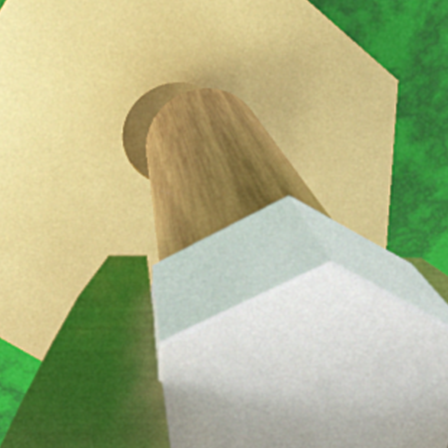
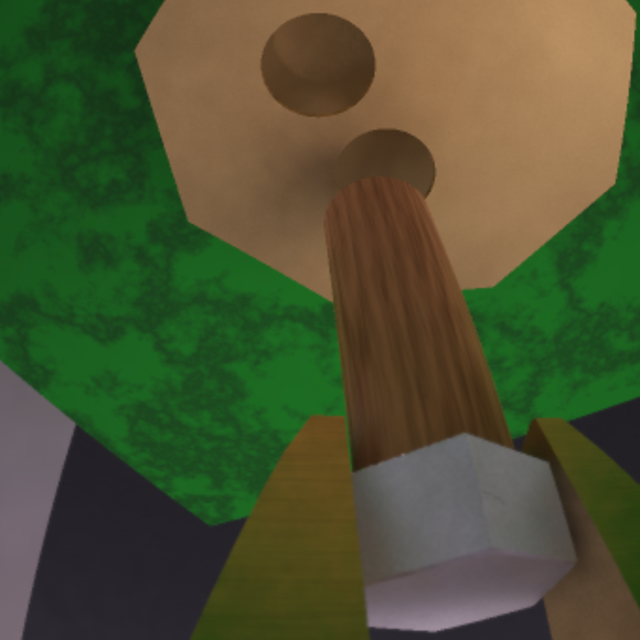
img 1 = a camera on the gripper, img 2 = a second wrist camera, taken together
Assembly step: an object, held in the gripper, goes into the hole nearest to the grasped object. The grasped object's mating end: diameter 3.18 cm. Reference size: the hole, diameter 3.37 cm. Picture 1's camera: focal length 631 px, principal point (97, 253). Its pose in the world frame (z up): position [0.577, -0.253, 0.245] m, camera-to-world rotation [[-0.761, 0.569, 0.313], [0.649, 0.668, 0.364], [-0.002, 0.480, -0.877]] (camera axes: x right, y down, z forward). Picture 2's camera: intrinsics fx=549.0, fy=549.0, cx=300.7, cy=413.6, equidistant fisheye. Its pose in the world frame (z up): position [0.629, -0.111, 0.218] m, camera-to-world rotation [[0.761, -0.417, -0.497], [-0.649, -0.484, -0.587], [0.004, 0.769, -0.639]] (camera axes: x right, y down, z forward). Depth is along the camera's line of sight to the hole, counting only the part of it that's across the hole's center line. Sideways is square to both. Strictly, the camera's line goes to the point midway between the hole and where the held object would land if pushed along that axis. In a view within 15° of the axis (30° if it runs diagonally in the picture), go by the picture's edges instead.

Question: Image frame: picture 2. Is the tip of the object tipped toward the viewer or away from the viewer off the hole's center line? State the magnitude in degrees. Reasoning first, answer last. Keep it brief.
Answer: If it were straight, the object would be seen about 31° from end-on
It's seen about 33° from end-on
Its tail end leans 33 - 31 = 2° away from the viewer, so its tip points toward the viewer
Answer: 2 degrees toward

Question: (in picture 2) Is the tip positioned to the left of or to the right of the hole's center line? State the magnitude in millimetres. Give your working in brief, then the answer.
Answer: Tip at (376, 219), hole at (385, 175)
Gap along the axis ≈ 21.7 mm
Pushed straight in, it lands at (368, 187)
Its miss has a component of 19.0 px to the left
Scale that way ≈ 3.02 px/mm
Offset = 19.0 / 3.02 = 6.3 mm
Answer: 6.3 mm left

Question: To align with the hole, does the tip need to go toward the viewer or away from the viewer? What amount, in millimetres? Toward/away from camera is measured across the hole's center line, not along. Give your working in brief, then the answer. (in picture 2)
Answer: Picture 2: tip at (376, 219), hole at (385, 175)
Picture 1: tip at (202, 143), hole at (175, 135)
Let g be the gap along the axis, d the offset away from picture 2's camera, and s the offset to the right in picture 2
s ≈ -6.3 mm
In picture 2 it looks 12.2 mm out along the axis: 0.45 g + 0.89 d + 0.03 s = 12.2
In picture 1 it looks 4.6 mm out along the axis: 0.33 g - 0.94 d - 0.05 s = 4.6
Solving: g = 21.6 mm, d = 3.0 mm
Answer: 3.0 mm toward
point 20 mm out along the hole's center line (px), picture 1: (182, 157)
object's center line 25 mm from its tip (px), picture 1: (213, 173)
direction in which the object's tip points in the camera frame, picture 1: [0.03, -0.45, 0.89]
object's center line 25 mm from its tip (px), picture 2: (389, 269)
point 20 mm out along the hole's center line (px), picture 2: (393, 203)
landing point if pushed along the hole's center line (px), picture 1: (192, 120)

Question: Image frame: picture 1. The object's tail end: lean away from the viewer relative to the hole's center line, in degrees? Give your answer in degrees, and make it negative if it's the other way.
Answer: -3

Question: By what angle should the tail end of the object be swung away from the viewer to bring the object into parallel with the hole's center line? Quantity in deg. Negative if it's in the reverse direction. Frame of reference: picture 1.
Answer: 3
